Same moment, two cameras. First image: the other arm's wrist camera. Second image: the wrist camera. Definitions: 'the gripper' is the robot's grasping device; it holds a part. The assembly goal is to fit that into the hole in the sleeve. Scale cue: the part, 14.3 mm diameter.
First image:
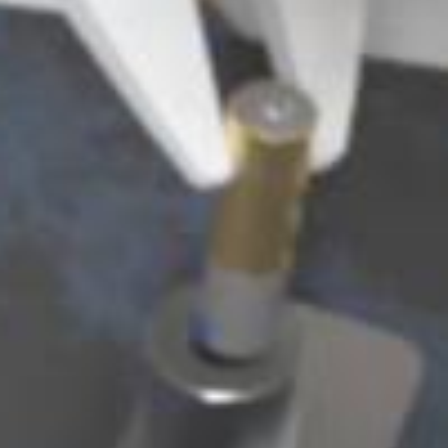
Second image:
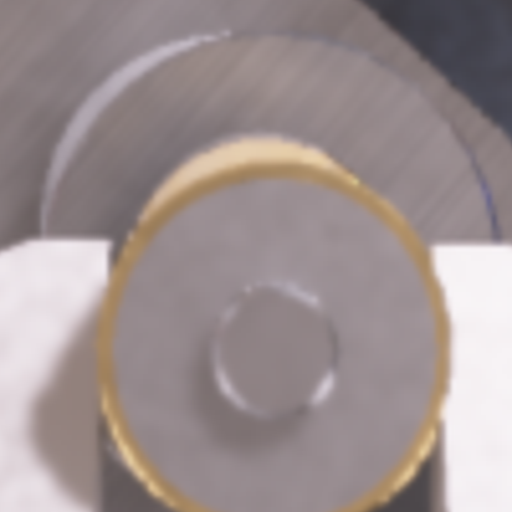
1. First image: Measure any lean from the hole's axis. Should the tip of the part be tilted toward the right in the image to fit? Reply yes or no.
yes
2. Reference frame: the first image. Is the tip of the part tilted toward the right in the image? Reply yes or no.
no
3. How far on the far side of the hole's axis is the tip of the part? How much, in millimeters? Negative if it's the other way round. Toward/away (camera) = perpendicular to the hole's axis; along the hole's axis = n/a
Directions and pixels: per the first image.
-0.4
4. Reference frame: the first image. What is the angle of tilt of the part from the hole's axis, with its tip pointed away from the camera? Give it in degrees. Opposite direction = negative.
-1
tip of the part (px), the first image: (236, 328)
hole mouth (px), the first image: (226, 335)
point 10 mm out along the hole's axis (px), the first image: (229, 297)
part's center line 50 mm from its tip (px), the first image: (274, 108)
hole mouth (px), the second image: (273, 269)
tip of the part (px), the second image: (256, 256)
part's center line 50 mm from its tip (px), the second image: (275, 348)
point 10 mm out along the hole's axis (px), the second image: (290, 284)
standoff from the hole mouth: 2.6 mm
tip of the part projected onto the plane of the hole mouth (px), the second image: (252, 252)
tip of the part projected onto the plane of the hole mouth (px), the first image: (235, 338)
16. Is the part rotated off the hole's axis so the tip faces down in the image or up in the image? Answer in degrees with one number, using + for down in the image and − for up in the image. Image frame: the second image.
0
